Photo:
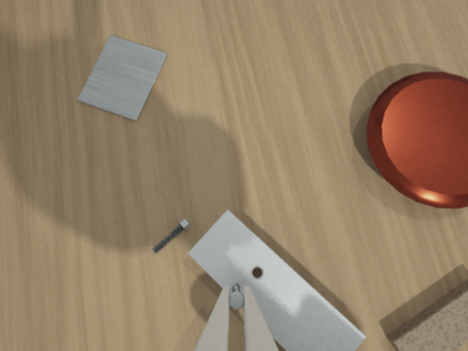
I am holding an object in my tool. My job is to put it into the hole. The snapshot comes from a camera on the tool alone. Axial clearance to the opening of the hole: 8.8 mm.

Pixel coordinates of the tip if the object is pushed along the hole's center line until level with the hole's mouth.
(237, 284)

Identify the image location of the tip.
(236, 287)

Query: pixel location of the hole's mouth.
(257, 272)

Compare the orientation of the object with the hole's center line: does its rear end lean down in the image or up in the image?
Down

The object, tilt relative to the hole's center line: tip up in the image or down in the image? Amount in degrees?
4° up

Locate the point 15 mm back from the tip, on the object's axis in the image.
(236, 294)

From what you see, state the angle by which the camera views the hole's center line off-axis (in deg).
6

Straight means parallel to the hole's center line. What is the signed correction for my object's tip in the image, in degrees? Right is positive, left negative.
3°

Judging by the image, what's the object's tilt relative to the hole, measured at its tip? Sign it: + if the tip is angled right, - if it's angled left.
-3°

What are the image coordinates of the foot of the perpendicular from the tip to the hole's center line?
(257, 274)

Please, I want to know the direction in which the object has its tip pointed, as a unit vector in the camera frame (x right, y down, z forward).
[0.00, 0.14, 0.99]

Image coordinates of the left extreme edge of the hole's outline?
(252, 272)

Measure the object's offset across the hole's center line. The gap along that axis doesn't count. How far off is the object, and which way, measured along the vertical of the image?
5.8 mm toward the bottom

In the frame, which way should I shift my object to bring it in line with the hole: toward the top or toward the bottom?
top
